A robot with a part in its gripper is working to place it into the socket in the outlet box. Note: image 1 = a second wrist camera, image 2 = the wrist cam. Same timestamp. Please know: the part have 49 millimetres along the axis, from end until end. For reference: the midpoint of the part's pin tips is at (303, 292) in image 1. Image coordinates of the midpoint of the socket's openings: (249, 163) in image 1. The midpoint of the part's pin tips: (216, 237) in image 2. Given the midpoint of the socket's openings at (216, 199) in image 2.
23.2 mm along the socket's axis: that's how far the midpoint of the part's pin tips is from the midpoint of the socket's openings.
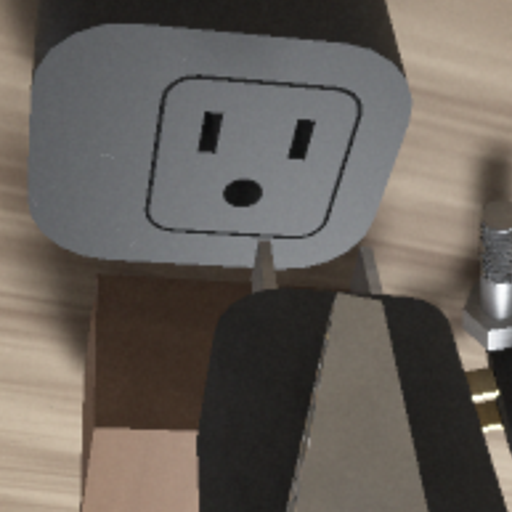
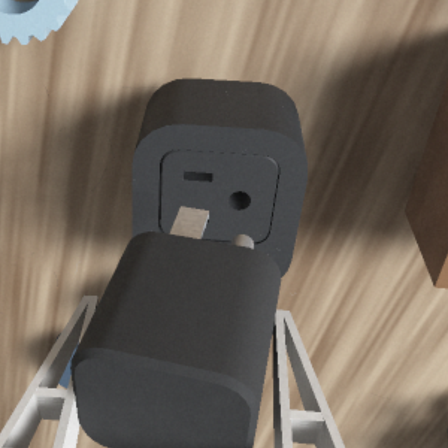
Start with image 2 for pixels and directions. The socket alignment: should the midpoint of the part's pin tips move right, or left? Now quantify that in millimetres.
0.4 mm left
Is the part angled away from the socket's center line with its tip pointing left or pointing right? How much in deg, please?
10° right
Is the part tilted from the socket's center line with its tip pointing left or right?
right
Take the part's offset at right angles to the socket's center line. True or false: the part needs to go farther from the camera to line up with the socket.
True
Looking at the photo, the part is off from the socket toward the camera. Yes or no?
Yes
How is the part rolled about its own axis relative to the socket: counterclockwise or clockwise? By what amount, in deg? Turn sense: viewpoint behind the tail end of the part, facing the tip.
1° counterclockwise
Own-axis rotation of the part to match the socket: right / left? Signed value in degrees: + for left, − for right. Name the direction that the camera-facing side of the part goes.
-1
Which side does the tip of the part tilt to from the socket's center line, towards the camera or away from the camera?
towards
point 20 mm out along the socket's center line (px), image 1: (262, 271)
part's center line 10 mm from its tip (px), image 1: (312, 346)
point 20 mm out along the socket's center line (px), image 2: (214, 246)
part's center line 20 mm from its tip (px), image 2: (197, 298)
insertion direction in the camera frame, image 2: [0.11, -0.58, 0.81]
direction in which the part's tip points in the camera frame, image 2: [0.27, -0.59, 0.76]
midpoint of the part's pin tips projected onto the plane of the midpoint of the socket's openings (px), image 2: (218, 182)
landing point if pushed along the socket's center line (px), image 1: (285, 167)
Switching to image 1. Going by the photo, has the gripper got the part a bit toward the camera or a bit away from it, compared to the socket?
A bit away from the camera, 1.6 mm.
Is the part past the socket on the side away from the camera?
Yes
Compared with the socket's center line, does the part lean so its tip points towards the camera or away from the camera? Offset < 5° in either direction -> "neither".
away
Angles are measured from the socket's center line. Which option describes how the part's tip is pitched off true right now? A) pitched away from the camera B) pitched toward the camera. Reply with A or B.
A
